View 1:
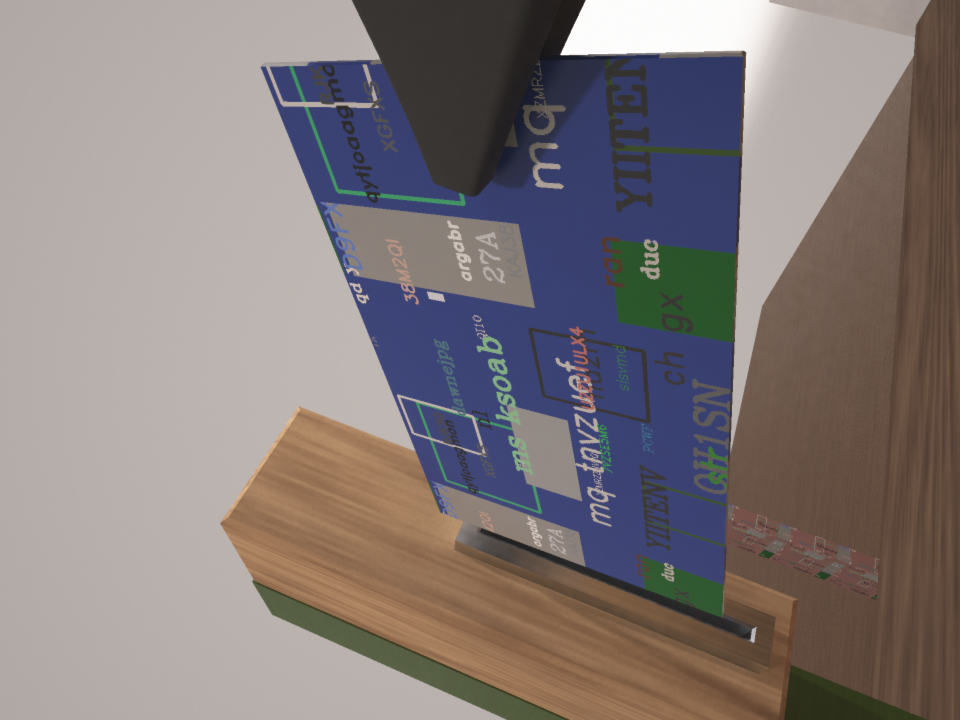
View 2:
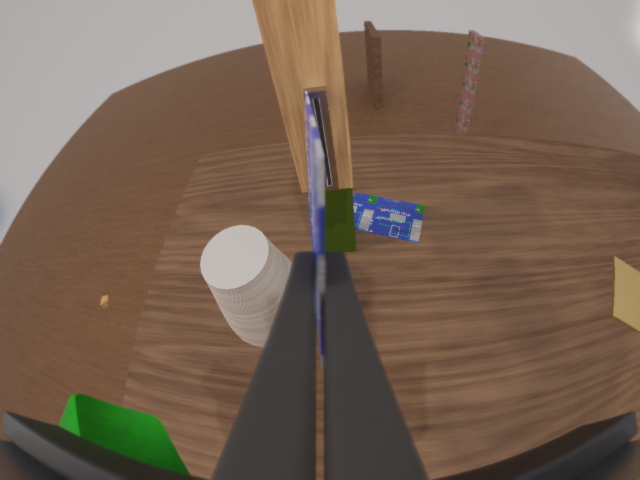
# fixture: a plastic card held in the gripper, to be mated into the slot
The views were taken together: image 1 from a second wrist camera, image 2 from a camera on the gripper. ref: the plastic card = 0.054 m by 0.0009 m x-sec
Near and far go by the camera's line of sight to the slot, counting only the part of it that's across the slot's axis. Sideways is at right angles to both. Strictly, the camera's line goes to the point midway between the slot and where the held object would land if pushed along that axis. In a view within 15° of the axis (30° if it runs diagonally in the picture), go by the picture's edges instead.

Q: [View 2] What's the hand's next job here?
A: Swing the plastic card's back end 3.3° left and 19.6° farther from the camera, pivoting on its tip. Twist it 7.8° counterclockwise, as seen from its back end. Move the plastic card 7.5 mm right and 9.1 mm farther from the camera. Then guide it straight in.

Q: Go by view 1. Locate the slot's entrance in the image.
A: [612, 578]

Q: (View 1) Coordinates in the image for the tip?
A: [566, 557]

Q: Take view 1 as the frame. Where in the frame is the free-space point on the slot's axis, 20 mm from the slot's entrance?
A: [637, 538]

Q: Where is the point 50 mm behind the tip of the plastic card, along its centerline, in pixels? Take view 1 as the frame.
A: [518, 342]

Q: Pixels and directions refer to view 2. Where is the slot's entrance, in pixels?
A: [323, 147]

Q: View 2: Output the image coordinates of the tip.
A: [307, 151]

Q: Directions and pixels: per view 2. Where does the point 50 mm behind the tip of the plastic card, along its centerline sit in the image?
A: [312, 205]

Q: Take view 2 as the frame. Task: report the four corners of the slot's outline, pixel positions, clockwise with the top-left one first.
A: [313, 100], [318, 99], [331, 185], [327, 185]

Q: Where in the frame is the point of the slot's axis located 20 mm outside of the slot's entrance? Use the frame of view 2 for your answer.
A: [324, 173]

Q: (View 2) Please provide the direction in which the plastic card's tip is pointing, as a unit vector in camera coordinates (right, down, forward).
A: [-0.07, -0.58, 0.81]

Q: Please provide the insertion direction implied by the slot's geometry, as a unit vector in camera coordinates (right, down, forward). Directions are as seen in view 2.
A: [-0.01, -0.82, 0.57]

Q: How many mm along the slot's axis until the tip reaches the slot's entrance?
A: 15.4 mm

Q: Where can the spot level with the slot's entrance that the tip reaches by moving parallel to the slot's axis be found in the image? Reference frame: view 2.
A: [308, 132]

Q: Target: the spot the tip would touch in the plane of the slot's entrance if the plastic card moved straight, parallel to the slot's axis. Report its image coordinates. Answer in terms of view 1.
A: [554, 586]
